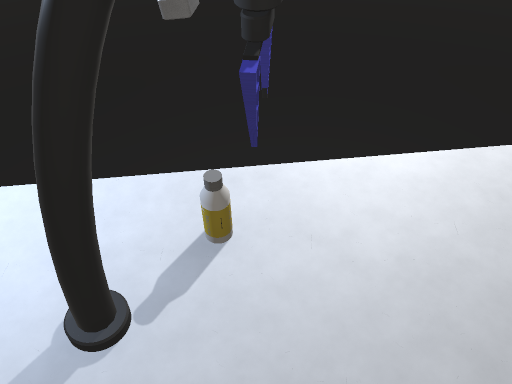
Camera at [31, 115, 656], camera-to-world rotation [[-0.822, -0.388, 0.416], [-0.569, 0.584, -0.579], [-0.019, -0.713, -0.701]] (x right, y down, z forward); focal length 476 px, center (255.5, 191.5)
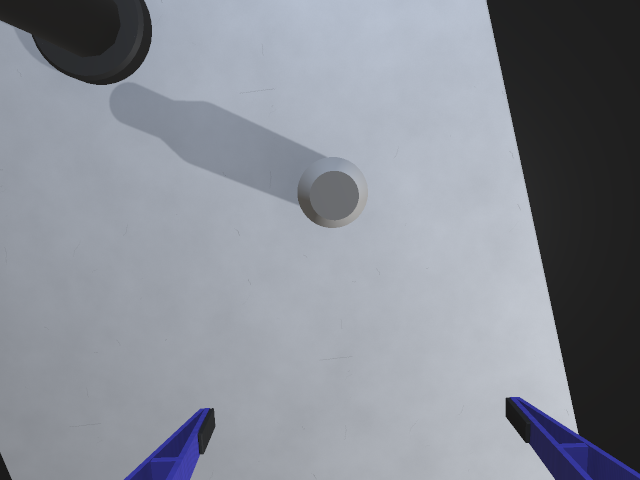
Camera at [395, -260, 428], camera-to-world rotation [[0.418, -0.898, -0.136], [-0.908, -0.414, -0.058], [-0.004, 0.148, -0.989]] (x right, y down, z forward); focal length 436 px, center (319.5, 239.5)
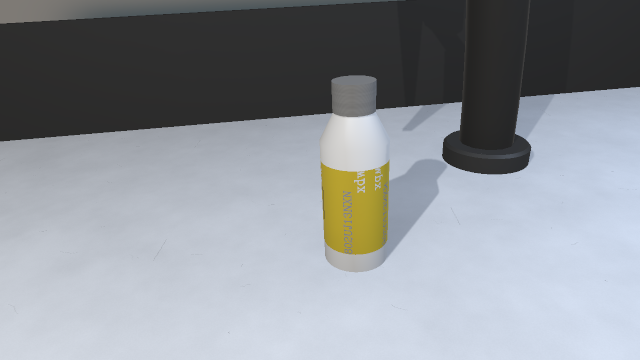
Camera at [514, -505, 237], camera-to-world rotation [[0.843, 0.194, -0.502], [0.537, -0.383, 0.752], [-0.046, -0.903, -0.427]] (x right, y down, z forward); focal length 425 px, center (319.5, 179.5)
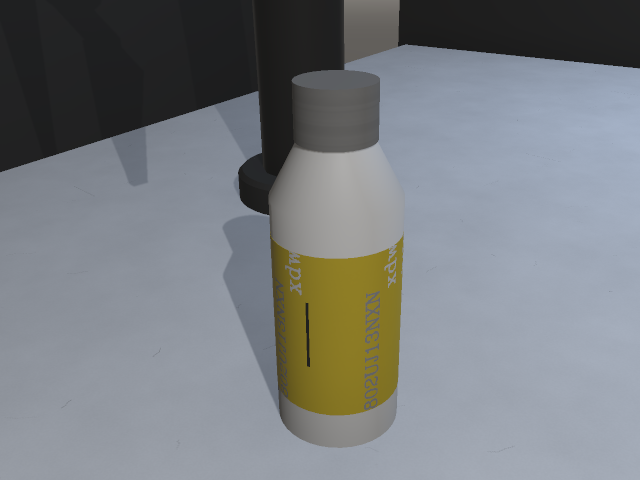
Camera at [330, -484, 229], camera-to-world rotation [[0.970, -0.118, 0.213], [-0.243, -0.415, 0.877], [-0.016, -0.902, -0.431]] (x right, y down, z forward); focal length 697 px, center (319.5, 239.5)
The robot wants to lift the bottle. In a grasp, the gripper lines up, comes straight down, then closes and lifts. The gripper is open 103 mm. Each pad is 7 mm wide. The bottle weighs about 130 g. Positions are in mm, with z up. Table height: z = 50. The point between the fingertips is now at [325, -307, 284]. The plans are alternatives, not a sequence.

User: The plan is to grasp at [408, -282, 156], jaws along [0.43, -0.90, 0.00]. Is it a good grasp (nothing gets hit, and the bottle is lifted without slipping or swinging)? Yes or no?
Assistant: No

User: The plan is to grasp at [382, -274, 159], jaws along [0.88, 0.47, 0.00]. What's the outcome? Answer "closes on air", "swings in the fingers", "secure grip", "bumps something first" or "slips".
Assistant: secure grip

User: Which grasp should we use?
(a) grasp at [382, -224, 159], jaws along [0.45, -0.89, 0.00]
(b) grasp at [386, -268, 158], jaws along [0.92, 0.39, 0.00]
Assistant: (b)

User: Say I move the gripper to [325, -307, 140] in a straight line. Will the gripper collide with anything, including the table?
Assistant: No.

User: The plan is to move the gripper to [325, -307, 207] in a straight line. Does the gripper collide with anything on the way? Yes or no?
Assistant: No

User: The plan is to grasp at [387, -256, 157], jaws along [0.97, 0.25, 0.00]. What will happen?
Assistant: It slips out as the fingers close.

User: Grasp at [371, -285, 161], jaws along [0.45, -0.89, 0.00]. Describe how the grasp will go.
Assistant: The fingers miss it, and close on air.

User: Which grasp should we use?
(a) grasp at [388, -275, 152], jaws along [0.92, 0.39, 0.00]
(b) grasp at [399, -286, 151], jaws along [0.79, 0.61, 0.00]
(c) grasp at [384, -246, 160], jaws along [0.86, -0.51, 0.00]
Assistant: (a)
